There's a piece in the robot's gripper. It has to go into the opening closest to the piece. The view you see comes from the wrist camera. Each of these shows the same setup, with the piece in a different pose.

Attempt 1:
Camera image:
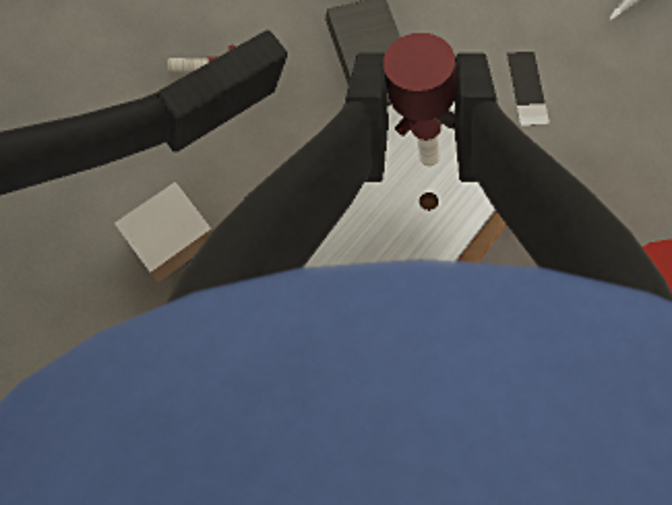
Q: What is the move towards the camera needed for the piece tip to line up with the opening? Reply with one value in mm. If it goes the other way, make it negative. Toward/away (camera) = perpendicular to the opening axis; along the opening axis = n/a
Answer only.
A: 1.2
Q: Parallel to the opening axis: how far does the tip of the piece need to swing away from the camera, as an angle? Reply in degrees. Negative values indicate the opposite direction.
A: 2
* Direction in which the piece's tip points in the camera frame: [0.06, 0.55, 0.83]

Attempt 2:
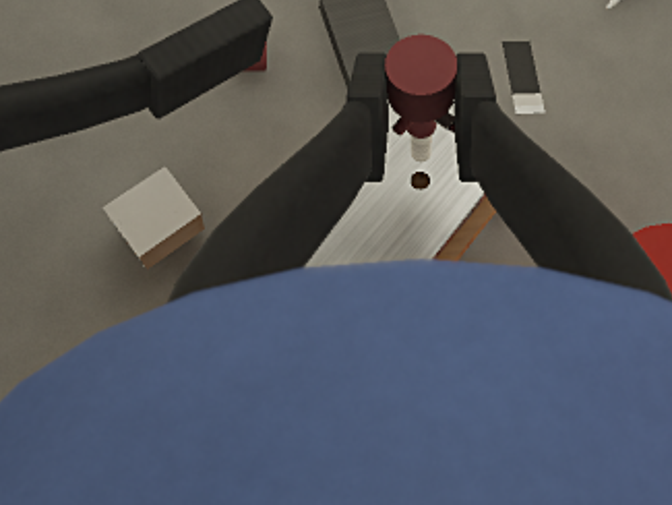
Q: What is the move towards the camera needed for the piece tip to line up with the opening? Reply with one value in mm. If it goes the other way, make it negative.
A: -1.2
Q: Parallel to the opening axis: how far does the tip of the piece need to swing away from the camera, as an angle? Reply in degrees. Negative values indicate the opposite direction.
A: -2
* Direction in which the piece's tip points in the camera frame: [0.00, 0.51, 0.86]

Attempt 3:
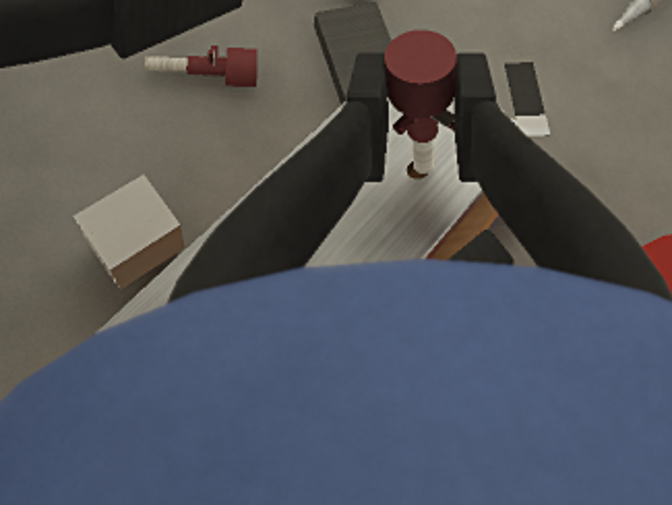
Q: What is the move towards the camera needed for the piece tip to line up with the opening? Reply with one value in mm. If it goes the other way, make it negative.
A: 0.9
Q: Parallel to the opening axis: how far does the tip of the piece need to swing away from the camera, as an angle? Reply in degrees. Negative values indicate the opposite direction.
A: 0
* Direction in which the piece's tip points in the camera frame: [0.02, 0.62, 0.78]

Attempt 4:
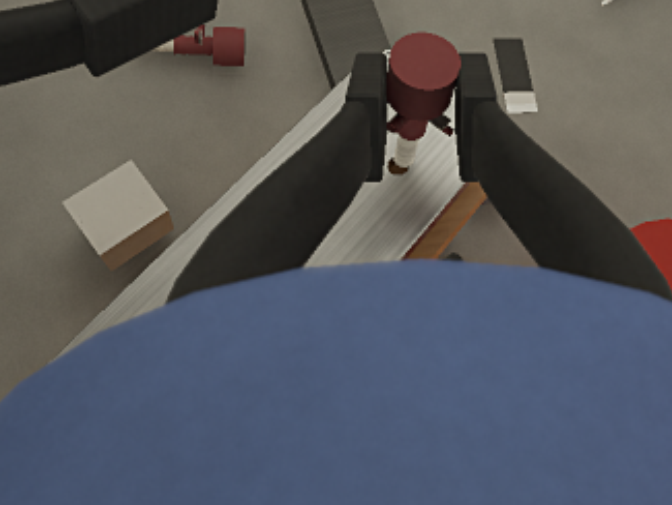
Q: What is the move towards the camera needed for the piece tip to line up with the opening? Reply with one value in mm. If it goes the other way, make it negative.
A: 0.9
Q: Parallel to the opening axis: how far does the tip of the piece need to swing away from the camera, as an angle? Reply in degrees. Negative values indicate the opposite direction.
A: -1
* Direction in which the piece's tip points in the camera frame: [-0.13, 0.56, 0.82]

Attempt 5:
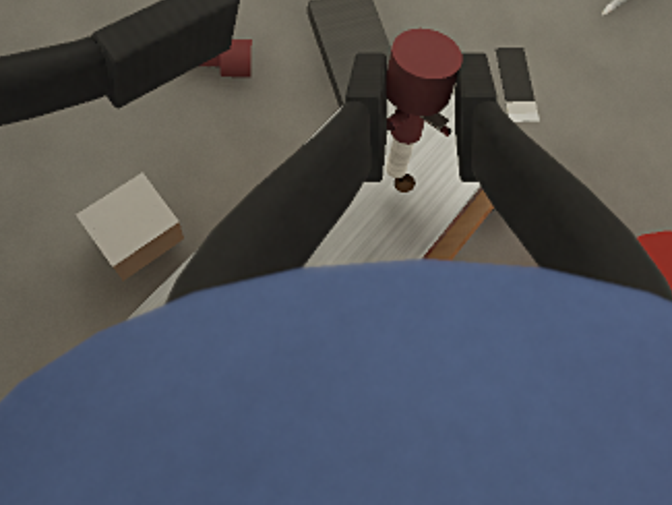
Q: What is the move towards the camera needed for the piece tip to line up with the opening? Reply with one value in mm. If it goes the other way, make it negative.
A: -1.8
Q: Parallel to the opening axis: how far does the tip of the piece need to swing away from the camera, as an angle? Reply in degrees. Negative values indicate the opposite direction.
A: 8
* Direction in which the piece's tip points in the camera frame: [-0.19, 0.66, 0.72]

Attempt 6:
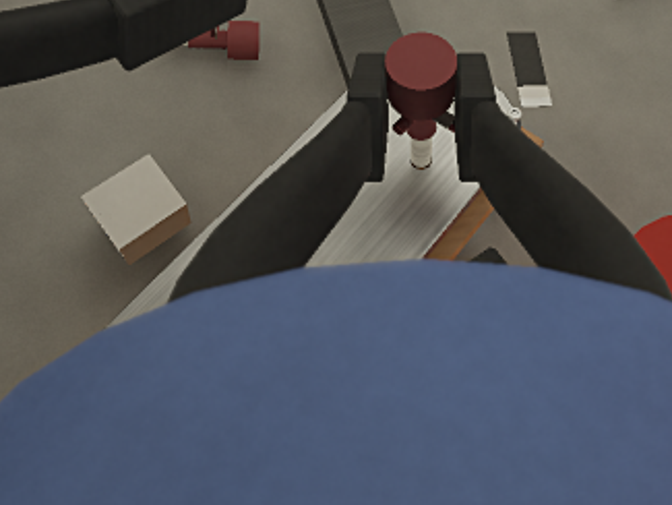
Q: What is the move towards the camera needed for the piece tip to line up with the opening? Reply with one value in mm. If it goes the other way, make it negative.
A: 0.0
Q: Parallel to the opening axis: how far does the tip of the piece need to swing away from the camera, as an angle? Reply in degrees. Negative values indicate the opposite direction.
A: 0
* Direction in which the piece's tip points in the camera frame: [0.00, 0.56, 0.83]

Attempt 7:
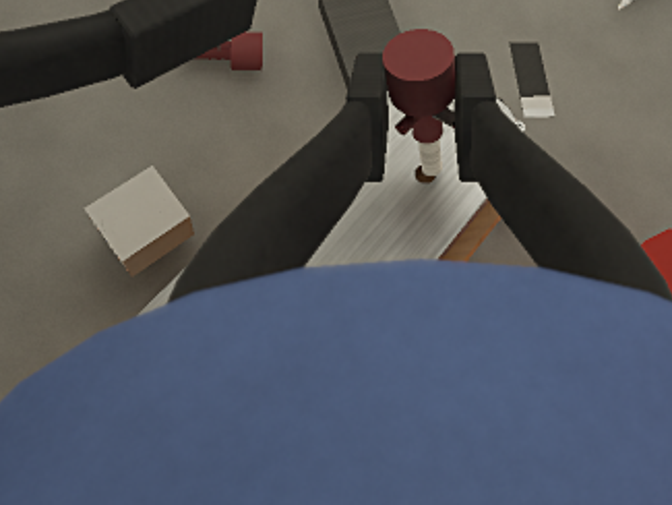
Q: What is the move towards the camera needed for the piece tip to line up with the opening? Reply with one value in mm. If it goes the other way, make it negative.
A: 0.1
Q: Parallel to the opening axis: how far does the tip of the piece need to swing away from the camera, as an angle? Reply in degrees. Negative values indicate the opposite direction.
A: 6
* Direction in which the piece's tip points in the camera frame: [0.08, 0.65, 0.76]
